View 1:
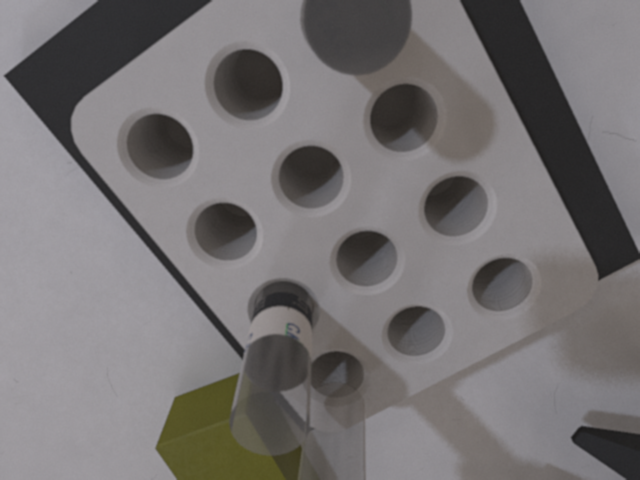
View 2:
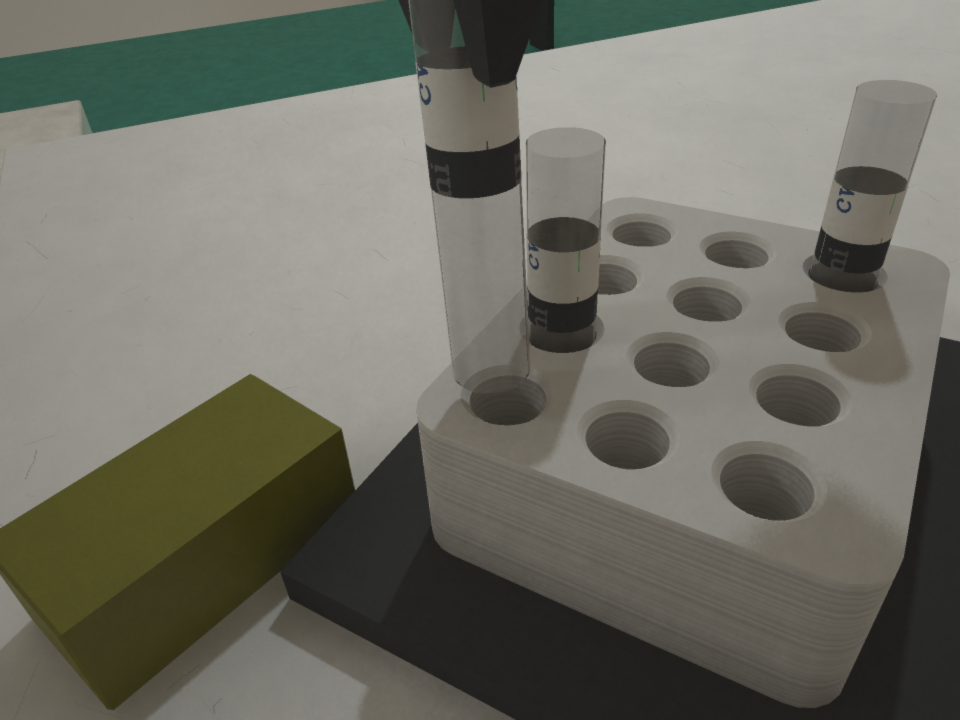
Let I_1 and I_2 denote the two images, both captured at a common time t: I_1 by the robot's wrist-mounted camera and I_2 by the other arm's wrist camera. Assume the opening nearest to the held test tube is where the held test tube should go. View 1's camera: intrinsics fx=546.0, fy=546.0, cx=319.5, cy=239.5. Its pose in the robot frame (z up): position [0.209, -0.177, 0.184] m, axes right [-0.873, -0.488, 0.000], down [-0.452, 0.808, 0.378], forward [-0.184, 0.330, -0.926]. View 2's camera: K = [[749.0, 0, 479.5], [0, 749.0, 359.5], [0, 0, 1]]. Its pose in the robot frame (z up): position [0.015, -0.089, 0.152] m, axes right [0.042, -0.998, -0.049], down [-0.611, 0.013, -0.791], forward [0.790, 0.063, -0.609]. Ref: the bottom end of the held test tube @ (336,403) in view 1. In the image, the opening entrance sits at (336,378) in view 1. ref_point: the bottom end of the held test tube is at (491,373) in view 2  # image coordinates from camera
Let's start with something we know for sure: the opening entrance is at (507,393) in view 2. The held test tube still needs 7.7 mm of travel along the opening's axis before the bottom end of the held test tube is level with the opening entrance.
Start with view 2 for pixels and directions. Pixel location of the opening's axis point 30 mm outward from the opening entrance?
(503,285)

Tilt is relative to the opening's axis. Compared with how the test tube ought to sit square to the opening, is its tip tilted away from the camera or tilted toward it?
Toward it

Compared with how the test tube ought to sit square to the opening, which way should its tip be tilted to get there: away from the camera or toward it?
Away from the camera

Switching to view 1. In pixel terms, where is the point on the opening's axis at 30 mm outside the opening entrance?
(339,445)

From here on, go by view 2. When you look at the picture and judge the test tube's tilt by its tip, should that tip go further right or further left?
The tip should go further left.

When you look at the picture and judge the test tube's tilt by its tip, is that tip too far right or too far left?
The tip is too far right.

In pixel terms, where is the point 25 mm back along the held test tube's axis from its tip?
(483,276)

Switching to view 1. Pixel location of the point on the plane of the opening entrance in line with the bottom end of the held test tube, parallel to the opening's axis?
(336,388)

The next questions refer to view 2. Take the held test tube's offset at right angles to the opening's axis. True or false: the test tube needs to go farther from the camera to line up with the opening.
True

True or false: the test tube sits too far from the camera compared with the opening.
False

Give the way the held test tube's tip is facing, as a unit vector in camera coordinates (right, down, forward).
[0.08, 0.83, 0.56]

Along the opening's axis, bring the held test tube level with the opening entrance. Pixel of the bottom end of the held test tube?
(493,398)

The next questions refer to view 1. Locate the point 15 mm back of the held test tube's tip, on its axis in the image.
(334,437)

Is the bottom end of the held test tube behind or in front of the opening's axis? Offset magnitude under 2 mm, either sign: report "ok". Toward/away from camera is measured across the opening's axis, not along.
behind
